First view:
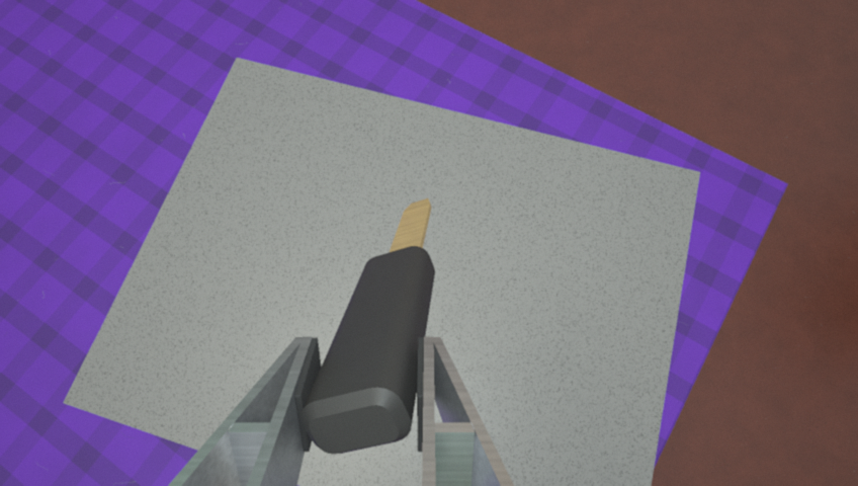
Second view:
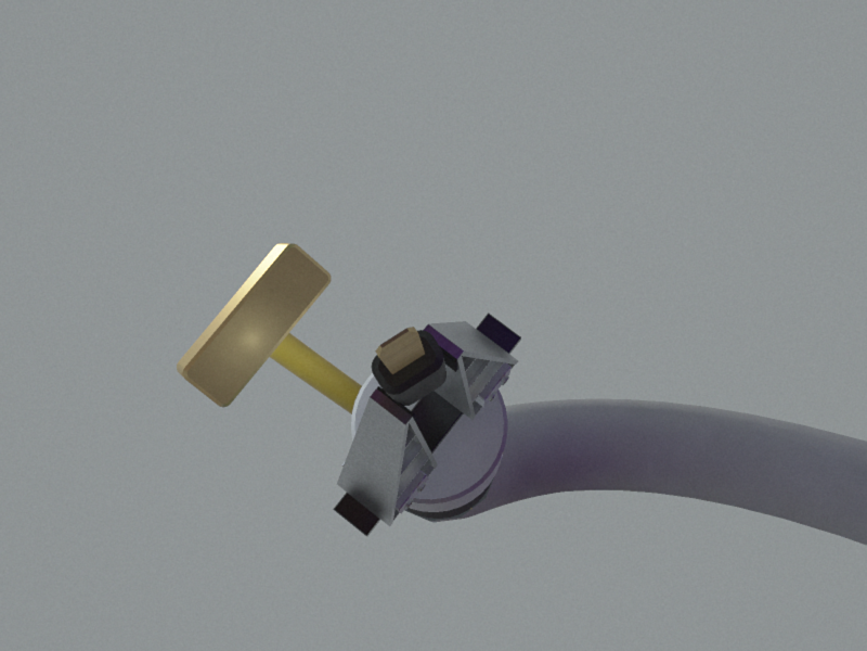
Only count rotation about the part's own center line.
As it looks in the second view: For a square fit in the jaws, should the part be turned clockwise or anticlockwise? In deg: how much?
Anticlockwise, 20°
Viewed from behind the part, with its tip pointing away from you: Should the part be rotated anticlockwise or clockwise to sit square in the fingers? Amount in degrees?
Clockwise, 20°
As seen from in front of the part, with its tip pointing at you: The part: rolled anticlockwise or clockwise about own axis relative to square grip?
Clockwise
